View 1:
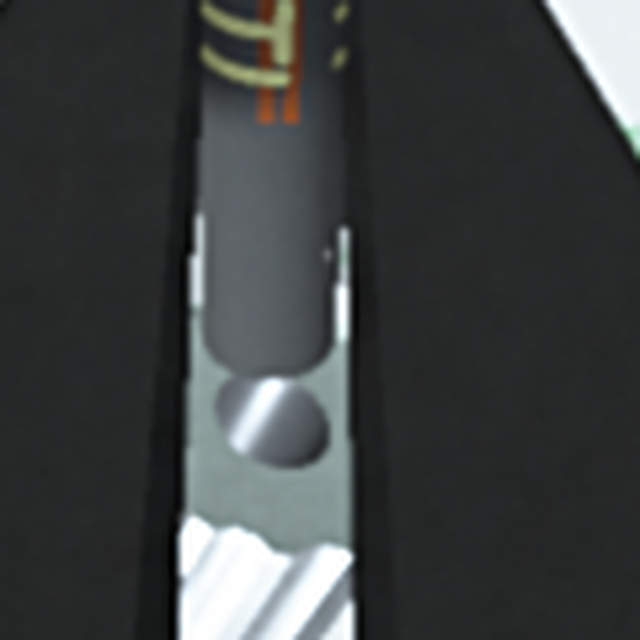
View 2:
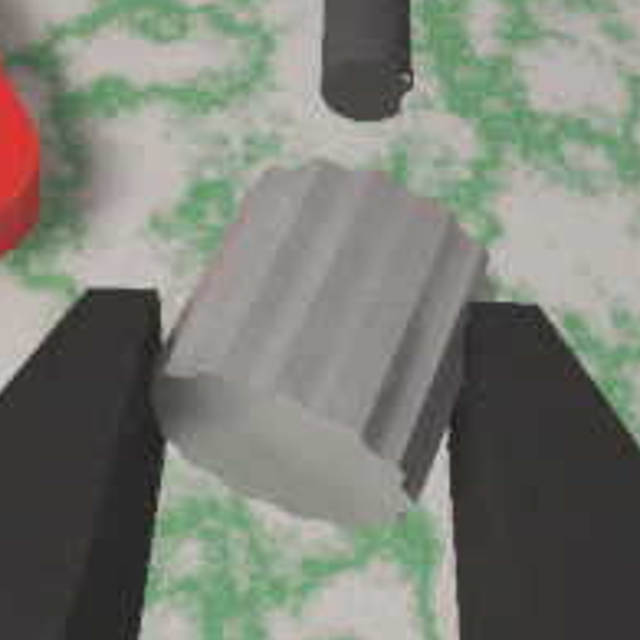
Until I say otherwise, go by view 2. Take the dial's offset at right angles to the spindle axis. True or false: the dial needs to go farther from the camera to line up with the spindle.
False
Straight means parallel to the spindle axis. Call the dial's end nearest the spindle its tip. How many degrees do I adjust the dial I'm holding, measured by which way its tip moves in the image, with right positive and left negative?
-20°
